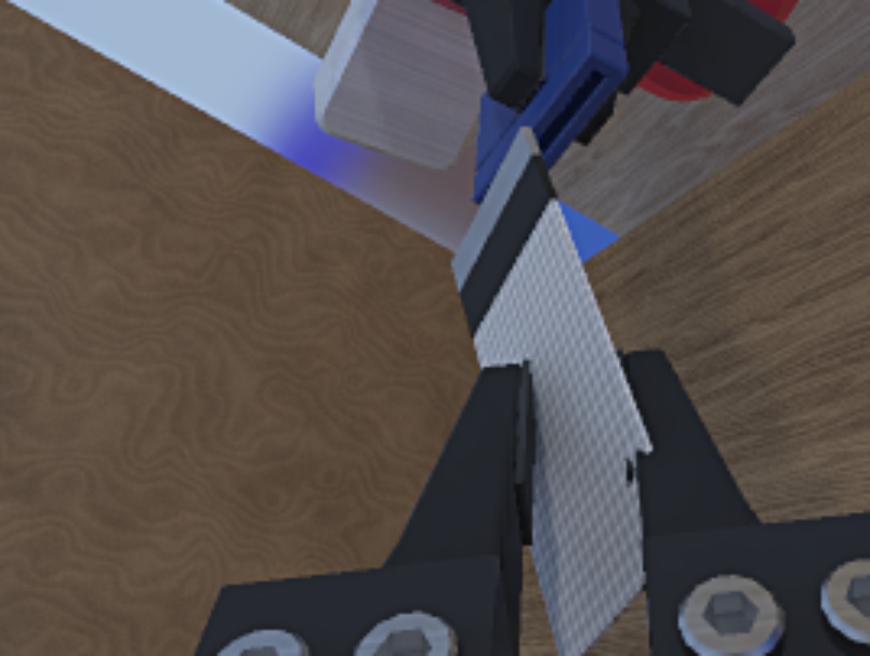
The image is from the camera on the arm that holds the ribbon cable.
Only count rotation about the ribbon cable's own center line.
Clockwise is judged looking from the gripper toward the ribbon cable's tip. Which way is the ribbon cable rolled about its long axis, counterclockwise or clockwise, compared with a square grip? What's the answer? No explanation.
clockwise

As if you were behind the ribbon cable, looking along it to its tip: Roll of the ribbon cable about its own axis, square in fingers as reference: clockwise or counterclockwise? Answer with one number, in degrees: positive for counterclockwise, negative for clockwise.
-29

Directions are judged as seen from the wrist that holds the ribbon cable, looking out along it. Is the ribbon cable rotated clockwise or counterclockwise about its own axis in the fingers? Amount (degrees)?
clockwise, 29°

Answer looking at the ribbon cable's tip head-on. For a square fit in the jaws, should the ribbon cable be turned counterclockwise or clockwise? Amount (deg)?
clockwise, 29°
